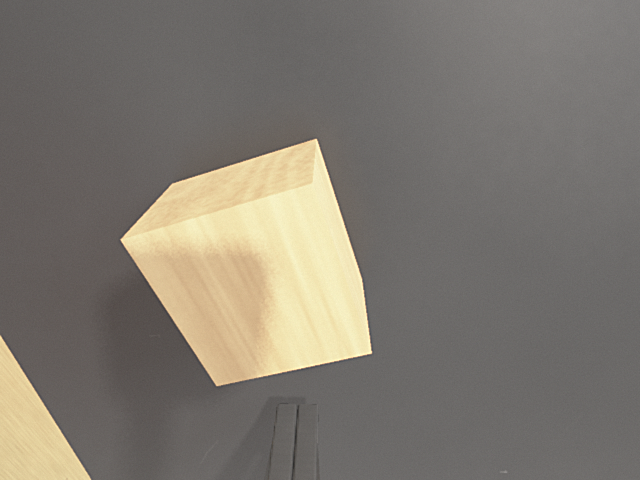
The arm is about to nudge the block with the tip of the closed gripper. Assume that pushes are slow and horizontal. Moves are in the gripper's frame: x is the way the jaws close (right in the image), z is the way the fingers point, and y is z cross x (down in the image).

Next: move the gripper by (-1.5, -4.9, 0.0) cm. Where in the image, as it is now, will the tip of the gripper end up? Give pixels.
(238, 299)

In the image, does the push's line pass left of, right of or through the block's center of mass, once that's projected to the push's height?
Left of it

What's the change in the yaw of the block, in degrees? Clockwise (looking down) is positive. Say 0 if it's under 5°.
22
